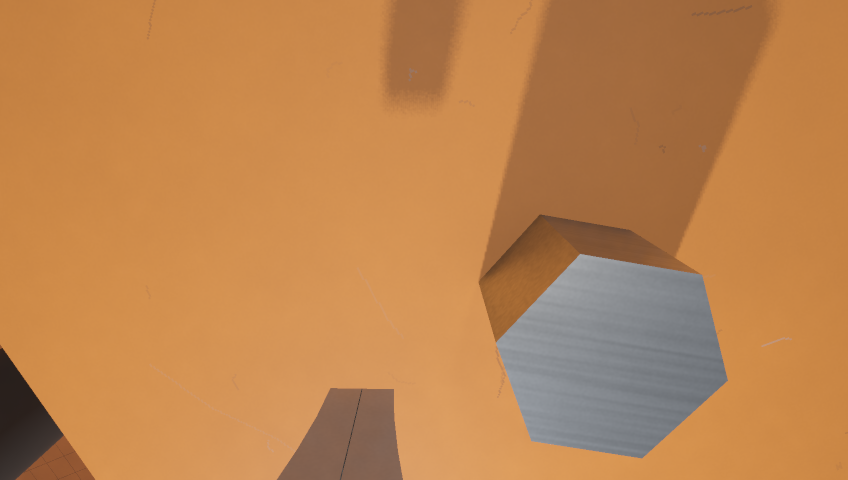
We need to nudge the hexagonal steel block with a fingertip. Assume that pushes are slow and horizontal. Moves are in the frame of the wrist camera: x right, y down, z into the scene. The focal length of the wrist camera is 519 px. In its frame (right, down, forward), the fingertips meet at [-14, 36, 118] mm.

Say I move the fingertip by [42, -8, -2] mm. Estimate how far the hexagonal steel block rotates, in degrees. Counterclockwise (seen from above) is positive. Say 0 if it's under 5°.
0

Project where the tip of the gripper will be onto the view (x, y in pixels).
[549, 365]

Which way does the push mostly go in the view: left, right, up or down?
right

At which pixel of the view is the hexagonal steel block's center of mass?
[586, 324]

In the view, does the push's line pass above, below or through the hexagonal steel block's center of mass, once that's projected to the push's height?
Through it

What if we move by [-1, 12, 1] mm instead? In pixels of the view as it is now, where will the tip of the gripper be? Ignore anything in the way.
[358, 451]

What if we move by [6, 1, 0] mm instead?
[387, 402]

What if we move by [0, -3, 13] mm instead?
[369, 372]
